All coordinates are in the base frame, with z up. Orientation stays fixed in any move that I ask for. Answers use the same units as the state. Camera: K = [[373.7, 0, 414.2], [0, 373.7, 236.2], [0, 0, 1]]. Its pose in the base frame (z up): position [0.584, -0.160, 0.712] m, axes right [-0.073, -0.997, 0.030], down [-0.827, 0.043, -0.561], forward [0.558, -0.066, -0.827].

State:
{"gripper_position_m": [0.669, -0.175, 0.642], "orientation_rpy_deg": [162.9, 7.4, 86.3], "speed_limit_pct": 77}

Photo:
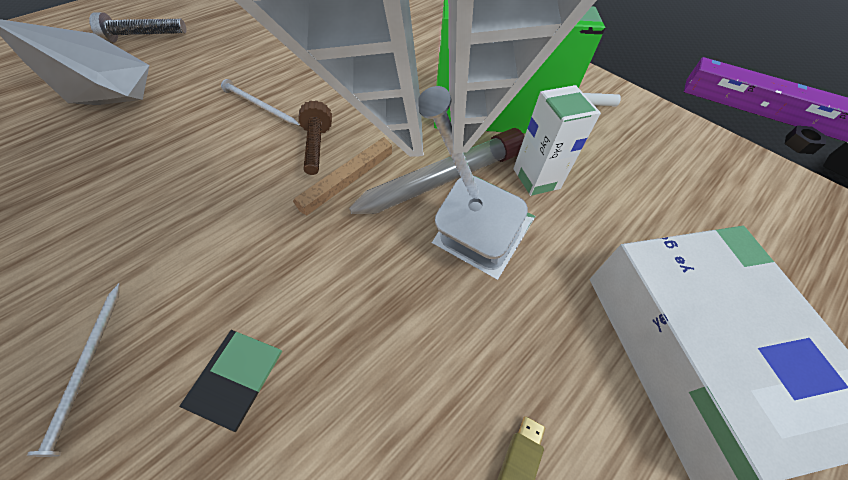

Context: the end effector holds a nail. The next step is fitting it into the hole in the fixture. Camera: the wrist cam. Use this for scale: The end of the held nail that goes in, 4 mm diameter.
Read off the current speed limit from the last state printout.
77%

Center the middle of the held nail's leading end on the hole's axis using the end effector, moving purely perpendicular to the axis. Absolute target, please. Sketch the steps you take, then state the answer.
Now at [0.669, -0.175, 0.642]
Move by [0.000, 0.001, 0.000]
x: 0.669 + 0.000 = 0.669
y: -0.175 + 0.001 = -0.174
z: 0.642 + 0.000 = 0.642
Final answer: [0.669, -0.174, 0.642]
